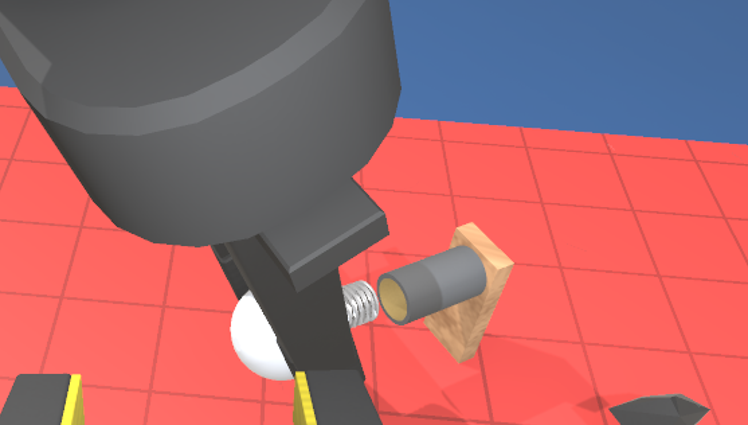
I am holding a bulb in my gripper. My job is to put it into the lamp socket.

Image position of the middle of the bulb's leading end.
(367, 300)

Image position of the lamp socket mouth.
(392, 299)

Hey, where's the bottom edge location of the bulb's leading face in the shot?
(374, 319)

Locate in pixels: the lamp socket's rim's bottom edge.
(401, 320)

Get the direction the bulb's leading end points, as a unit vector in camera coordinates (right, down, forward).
[0.89, -0.27, 0.37]

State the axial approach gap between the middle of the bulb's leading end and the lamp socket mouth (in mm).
8.2 mm

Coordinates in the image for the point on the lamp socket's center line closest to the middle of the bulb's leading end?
(368, 308)

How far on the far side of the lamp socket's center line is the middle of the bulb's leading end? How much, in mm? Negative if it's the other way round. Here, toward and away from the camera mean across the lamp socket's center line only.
-1.1

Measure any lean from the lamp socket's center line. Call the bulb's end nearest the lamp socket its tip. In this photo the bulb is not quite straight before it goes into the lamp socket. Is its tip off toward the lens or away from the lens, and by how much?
Away from the lens, 3°

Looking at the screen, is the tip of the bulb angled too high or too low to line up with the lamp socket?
Too low

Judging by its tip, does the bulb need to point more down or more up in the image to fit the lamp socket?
up
